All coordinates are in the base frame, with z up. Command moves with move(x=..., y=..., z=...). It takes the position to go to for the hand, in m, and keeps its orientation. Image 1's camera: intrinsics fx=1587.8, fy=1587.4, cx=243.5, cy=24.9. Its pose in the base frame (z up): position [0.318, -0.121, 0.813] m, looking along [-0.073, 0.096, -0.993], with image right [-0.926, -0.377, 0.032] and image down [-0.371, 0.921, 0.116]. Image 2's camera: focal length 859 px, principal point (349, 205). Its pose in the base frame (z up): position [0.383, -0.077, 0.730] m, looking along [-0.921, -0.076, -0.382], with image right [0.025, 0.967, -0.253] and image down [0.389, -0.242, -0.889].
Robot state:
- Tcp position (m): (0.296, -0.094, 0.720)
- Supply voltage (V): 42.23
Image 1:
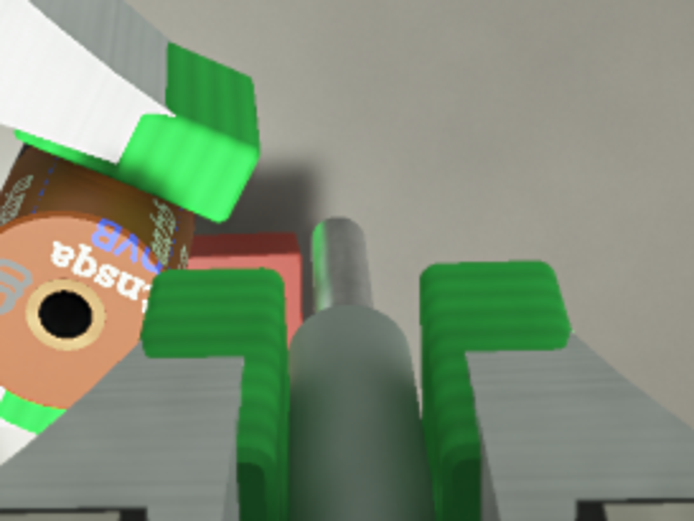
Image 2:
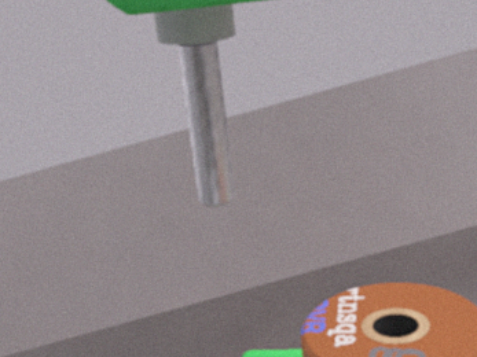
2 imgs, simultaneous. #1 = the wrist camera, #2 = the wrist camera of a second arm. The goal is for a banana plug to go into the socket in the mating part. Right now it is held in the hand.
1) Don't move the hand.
move(x=0.296, y=-0.094, z=0.720)
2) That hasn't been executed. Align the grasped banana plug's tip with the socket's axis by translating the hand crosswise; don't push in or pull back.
move(x=0.312, y=-0.076, z=0.716)
